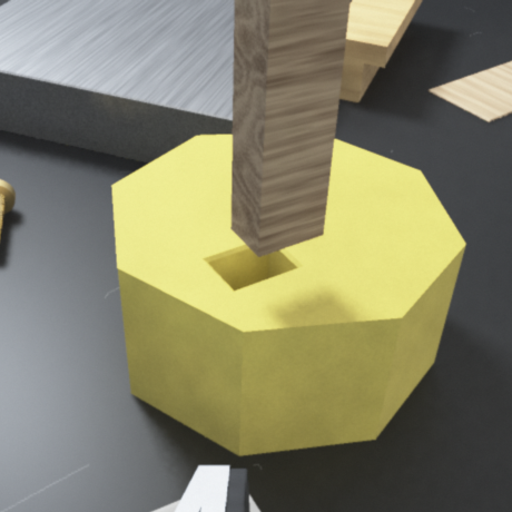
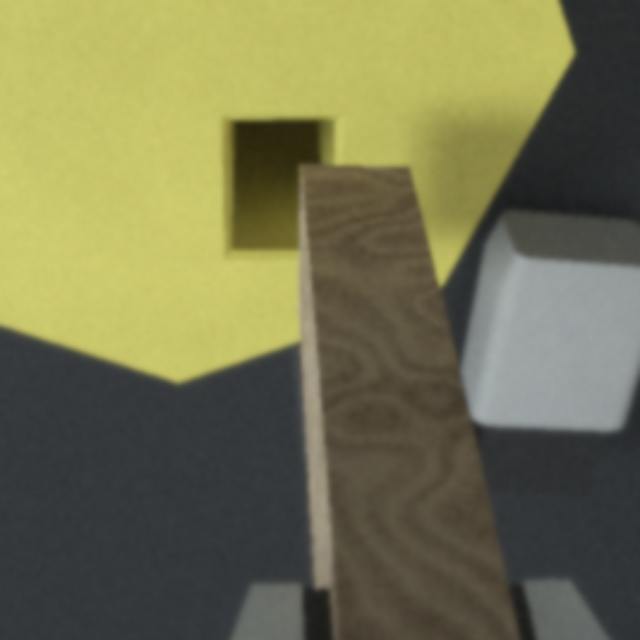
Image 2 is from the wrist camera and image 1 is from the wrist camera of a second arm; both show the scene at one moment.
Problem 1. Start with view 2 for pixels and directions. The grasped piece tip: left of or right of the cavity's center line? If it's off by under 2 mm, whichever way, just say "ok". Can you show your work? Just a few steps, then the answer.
Tip at (351, 231), cavity at (282, 189)
Gap along the axis ≈ 12.0 mm
Pushed straight in, it lands at (344, 181)
Its miss has a component of 62.7 px right
Scale that way ≈ 8.54 px/mm
Offset = 62.7 / 8.54 = 7.3 mm
Answer: Right
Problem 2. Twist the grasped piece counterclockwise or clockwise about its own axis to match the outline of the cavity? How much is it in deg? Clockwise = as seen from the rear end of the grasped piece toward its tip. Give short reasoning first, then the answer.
Across its tip, its midline runs from (305, 231) to (398, 231)
Matched to the cavity, that would run from (305, 231) to (398, 231)
So it's rolled about 0°
Answer: 0°
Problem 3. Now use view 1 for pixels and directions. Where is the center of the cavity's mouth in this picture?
(253, 262)
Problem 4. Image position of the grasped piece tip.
(277, 234)
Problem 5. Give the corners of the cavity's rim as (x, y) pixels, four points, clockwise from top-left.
(207, 259), (270, 238), (298, 265), (234, 288)
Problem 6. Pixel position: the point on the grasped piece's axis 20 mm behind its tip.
(282, 152)
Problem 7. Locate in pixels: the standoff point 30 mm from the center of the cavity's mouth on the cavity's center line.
(258, 146)
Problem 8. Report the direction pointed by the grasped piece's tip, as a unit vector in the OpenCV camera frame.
[-0.08, 0.74, 0.67]
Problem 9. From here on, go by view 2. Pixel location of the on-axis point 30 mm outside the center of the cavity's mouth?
(289, 333)
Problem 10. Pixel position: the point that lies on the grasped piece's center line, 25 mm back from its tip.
(371, 365)
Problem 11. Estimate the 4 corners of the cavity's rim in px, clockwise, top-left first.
(229, 122), (336, 121), (332, 253), (231, 254)
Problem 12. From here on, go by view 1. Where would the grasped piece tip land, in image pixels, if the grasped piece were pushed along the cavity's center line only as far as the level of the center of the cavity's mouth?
(274, 277)
